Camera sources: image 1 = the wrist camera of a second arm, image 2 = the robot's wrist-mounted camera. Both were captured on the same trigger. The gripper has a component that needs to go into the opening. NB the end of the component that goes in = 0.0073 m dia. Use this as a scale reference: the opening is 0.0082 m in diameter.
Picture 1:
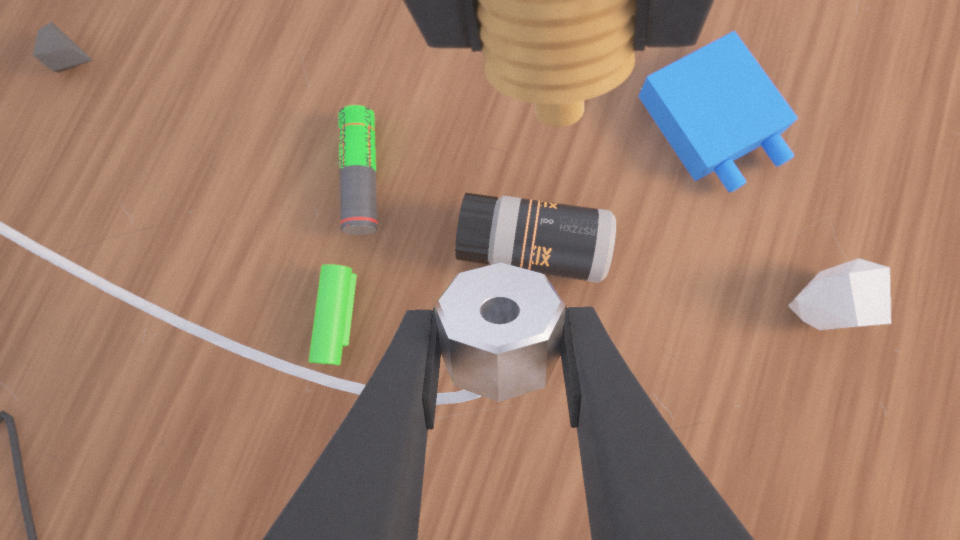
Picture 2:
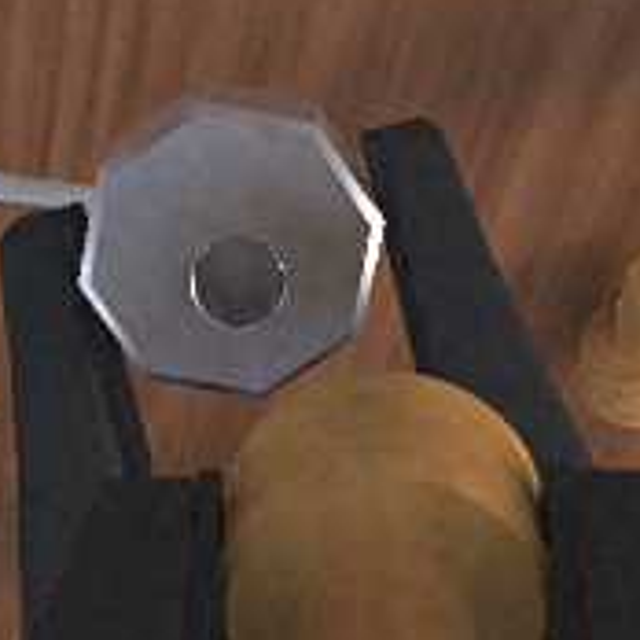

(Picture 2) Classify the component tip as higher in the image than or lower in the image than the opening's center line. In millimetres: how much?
2 mm lower

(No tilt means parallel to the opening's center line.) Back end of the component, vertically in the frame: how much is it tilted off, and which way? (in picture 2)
10°, down

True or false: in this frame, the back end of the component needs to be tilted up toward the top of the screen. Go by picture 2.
True

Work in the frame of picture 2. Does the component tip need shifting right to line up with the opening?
No

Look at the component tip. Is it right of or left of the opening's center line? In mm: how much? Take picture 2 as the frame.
10 mm right
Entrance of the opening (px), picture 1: (499, 309)
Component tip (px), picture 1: (559, 113)
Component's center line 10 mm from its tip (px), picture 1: (558, 51)
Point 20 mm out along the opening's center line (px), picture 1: (498, 231)
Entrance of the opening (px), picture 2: (238, 282)
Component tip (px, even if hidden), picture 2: (381, 453)
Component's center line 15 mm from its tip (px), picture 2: (383, 565)
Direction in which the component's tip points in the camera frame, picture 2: [0.02, -0.43, 0.90]
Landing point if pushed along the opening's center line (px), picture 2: (355, 302)
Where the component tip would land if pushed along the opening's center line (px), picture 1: (548, 323)
